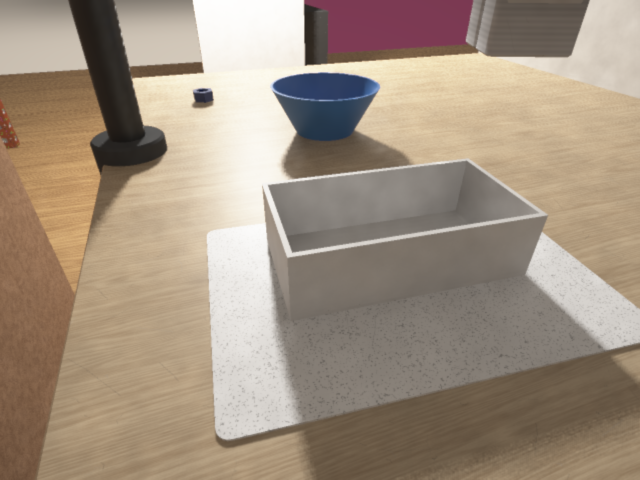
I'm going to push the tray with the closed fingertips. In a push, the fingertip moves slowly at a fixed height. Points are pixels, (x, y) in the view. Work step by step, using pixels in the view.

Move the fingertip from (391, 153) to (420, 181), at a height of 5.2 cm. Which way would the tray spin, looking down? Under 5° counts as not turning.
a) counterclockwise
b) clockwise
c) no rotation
Center of mass: (391, 236)
Looking along the push, its line passes 3.6 cm left of the center of mass.
Pushing on the left turns it clockwise.
Answer: b
